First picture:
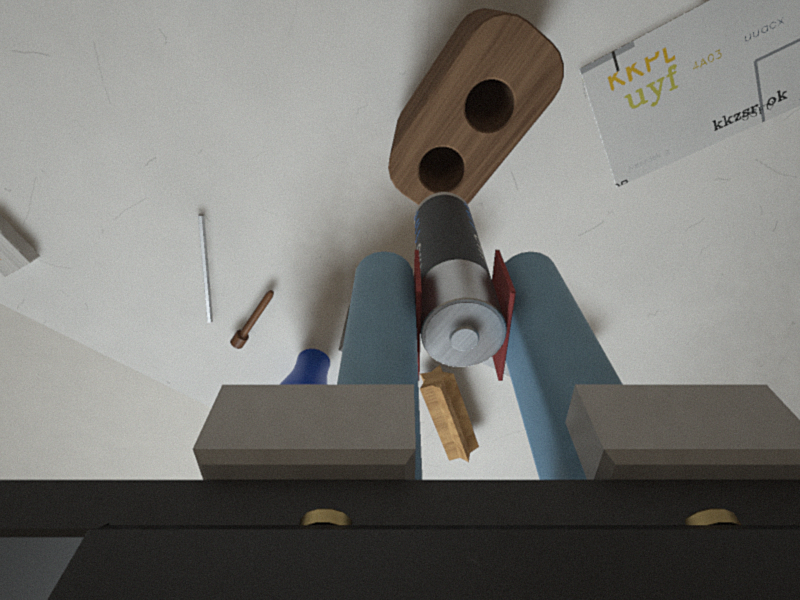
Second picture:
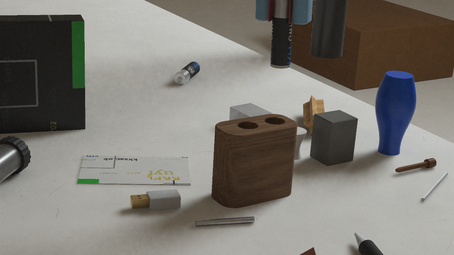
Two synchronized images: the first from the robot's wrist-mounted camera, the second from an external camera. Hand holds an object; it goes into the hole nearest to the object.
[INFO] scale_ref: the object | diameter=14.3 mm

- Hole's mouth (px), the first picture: [441, 170]
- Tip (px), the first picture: [442, 218]
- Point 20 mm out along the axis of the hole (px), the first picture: [443, 190]
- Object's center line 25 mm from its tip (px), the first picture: [451, 265]
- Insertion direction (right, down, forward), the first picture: [0.04, -0.54, 0.84]
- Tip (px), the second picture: [280, 66]
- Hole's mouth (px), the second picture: [274, 120]
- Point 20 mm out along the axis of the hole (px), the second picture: [276, 95]
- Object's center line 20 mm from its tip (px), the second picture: [281, 39]
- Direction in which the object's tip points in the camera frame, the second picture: [-0.02, 0.94, 0.33]
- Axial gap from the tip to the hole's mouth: 42.2 mm
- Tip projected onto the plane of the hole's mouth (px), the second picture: [275, 121]
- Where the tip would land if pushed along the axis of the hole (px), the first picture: [438, 168]
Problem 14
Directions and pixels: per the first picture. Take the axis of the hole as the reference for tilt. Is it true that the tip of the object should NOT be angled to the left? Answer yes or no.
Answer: yes
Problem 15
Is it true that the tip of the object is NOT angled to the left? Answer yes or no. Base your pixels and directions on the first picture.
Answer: no
